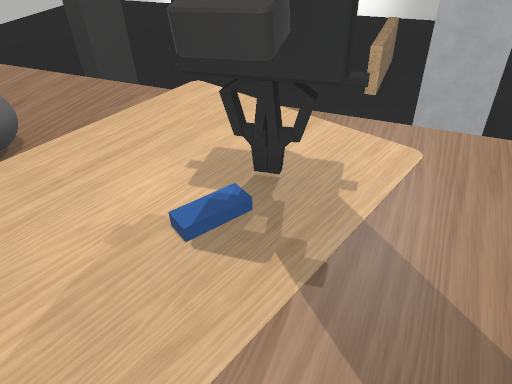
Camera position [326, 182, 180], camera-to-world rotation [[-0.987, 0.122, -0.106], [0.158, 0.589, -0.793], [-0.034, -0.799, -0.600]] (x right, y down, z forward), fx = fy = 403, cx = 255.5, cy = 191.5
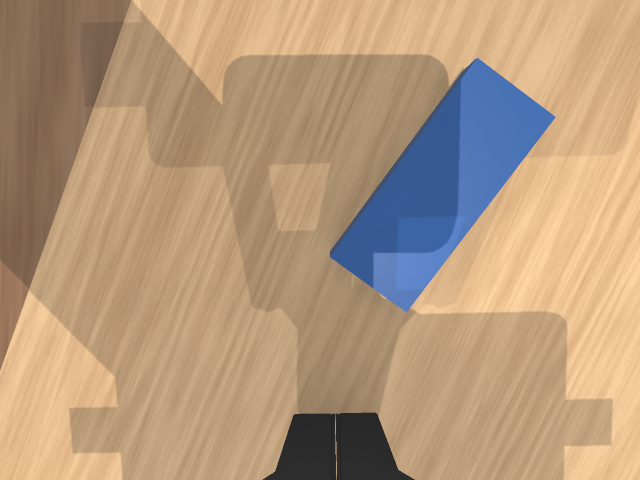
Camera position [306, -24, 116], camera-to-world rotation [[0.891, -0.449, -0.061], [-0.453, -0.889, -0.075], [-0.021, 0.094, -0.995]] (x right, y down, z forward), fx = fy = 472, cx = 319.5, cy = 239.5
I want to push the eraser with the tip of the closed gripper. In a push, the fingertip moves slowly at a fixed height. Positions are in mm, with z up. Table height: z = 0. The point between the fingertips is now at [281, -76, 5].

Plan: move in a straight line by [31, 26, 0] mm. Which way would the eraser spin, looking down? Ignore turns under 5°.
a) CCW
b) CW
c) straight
c

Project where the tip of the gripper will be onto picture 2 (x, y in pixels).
[403, 281]
